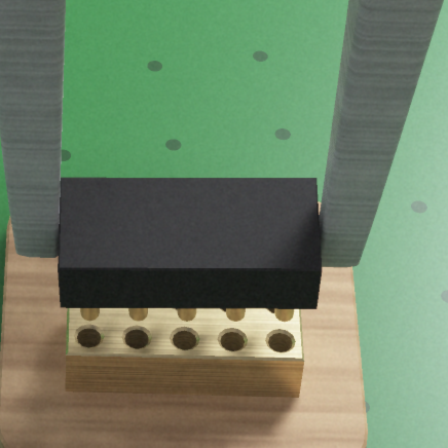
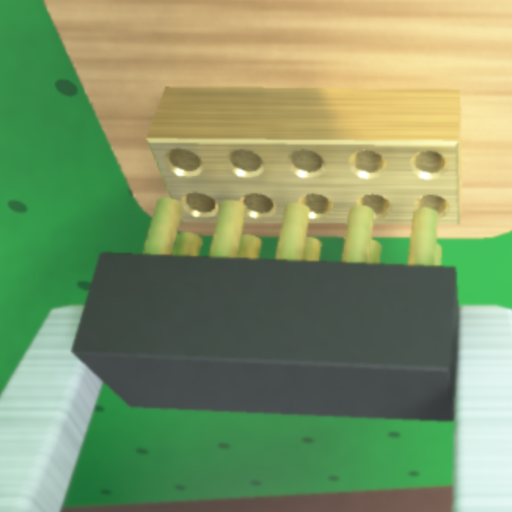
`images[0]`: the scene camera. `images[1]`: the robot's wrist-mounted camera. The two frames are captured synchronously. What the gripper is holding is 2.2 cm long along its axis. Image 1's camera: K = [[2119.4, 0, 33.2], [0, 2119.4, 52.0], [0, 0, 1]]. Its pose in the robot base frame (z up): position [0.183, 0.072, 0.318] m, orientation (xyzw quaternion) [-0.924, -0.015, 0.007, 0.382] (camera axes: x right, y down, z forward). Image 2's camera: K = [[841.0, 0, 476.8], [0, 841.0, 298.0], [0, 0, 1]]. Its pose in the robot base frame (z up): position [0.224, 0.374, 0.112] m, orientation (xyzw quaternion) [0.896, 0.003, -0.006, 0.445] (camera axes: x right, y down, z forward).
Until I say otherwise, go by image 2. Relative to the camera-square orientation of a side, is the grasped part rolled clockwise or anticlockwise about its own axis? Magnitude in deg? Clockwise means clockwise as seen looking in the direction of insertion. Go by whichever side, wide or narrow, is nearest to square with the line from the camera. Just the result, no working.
Anticlockwise, 15.7°

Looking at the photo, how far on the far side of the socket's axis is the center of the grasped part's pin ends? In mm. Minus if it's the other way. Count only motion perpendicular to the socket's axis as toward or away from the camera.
-0.1

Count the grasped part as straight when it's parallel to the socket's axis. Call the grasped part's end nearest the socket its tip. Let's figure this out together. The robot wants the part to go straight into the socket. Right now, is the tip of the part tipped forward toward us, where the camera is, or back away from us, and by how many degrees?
Forward toward us, 9.9 degrees.

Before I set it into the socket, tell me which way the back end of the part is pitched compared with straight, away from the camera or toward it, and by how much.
Away from the camera by 9.9°

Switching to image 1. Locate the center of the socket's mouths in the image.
(184, 319)

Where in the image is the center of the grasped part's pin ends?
(186, 291)

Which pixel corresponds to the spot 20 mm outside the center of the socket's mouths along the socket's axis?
(190, 243)

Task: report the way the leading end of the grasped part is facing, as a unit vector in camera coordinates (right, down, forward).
[0.04, 0.58, 0.82]

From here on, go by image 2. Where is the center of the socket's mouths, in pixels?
(311, 185)

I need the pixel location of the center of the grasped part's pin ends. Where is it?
(303, 226)

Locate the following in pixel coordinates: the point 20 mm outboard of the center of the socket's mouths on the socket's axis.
(289, 305)

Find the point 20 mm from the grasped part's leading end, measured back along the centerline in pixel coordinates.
(279, 371)

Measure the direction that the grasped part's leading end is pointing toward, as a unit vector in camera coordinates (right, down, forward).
[0.05, -0.89, 0.46]

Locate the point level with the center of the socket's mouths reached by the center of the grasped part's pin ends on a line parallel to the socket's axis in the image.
(311, 185)

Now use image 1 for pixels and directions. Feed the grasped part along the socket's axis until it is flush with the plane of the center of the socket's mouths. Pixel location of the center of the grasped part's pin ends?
(184, 319)
